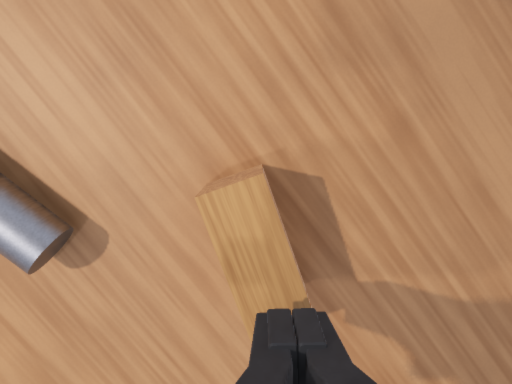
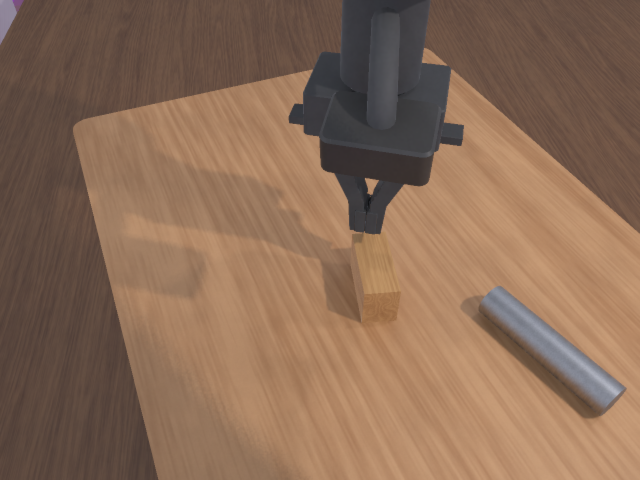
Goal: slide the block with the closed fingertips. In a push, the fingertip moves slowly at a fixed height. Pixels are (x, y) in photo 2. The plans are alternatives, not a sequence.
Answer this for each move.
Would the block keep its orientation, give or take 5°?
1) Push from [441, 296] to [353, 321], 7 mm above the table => No
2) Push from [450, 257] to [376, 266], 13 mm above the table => No
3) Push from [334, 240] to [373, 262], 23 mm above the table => No
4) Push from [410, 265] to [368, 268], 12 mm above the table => No
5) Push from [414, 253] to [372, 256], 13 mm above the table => No
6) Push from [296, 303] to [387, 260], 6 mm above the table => No
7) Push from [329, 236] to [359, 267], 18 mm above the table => No
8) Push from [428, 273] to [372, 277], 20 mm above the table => No
